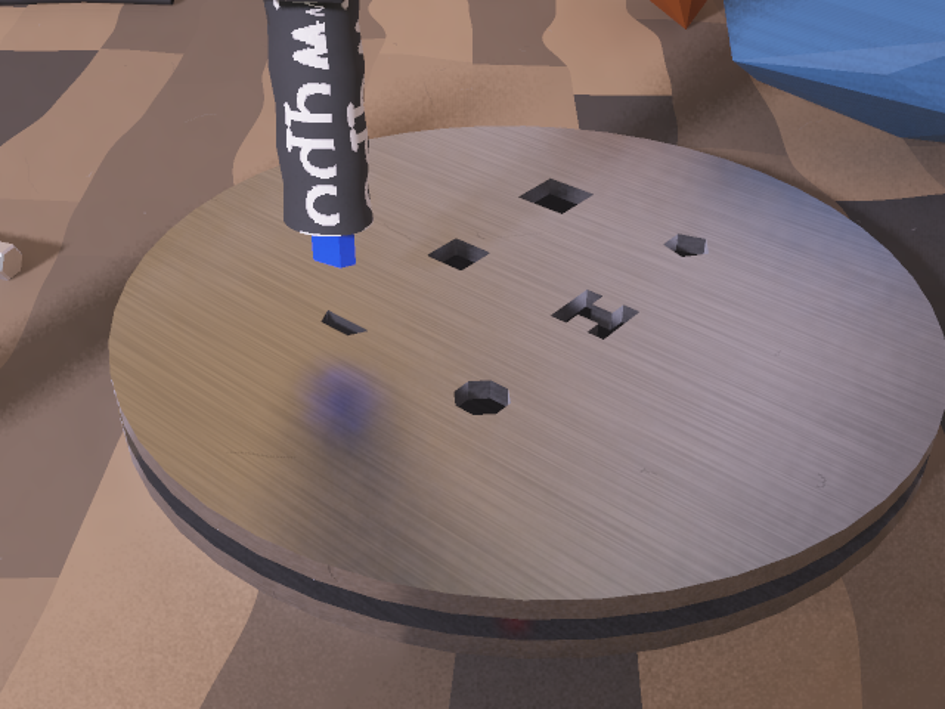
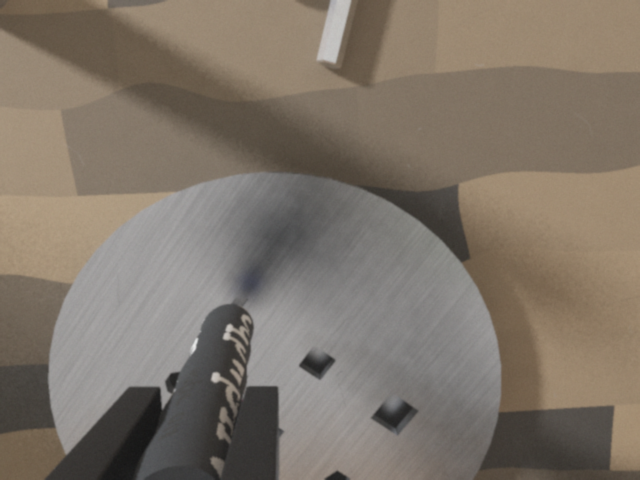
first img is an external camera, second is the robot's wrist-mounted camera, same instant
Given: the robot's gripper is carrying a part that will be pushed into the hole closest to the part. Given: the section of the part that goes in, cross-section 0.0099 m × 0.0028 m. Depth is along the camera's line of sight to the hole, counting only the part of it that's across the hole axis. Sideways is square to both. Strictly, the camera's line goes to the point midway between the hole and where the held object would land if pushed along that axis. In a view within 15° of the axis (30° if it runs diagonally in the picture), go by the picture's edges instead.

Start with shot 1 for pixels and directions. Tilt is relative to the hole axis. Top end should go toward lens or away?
toward
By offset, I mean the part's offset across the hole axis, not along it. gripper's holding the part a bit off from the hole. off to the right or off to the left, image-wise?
to the left
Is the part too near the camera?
No
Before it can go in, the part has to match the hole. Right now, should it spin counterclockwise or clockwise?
clockwise
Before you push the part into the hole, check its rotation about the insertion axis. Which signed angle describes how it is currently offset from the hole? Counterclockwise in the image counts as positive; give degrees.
+7°
